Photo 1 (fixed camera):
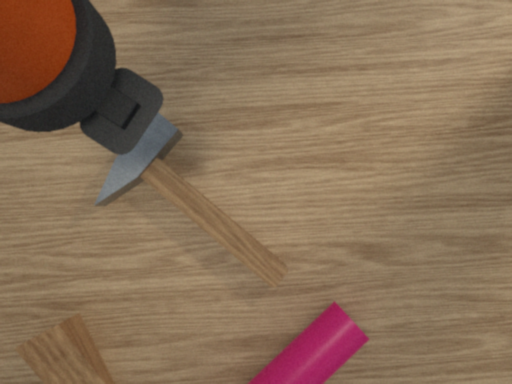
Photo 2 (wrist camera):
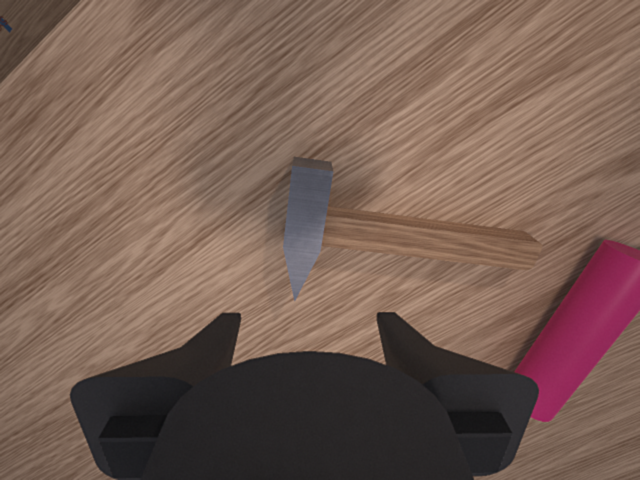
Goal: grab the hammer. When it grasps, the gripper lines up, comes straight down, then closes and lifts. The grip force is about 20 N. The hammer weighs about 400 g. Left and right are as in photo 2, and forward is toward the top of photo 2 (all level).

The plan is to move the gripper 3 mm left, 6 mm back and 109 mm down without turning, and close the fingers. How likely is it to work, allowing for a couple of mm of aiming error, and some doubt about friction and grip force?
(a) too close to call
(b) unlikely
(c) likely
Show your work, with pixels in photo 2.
Open fingertips: (267, 212) and (341, 213)
Their height above the table: 29 mm
Way in: clear.
Between the pads: nothing. They close 5 mm short of it.
Answer: b

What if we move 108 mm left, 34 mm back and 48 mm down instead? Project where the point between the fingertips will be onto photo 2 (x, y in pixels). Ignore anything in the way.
(89, 316)

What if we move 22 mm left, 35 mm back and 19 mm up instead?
(244, 440)

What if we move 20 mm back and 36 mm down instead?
(309, 302)

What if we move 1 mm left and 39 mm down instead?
(306, 259)

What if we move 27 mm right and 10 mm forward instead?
(392, 290)

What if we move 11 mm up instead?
(309, 338)
